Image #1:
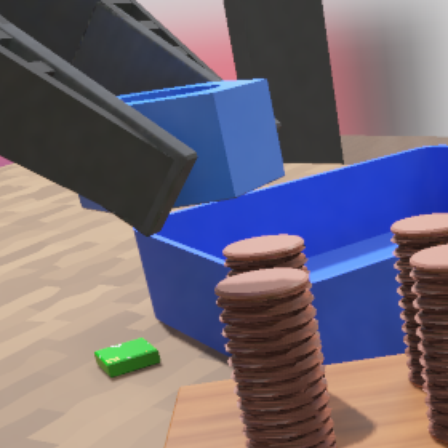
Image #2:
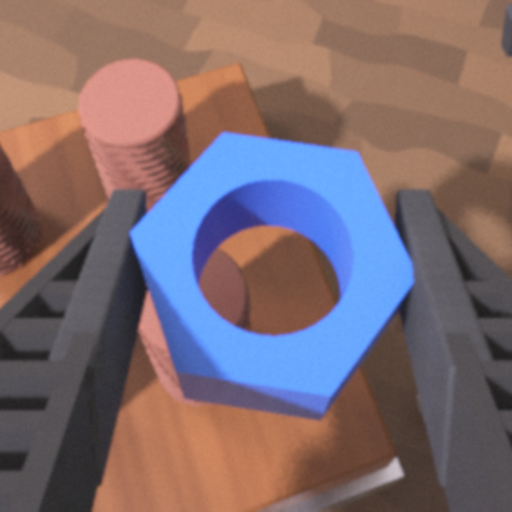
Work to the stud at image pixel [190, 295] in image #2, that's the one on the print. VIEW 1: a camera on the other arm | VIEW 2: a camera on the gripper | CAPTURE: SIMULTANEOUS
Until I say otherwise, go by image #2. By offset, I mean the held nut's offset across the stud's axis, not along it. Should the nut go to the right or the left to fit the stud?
It should go to the left.
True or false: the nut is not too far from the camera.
True
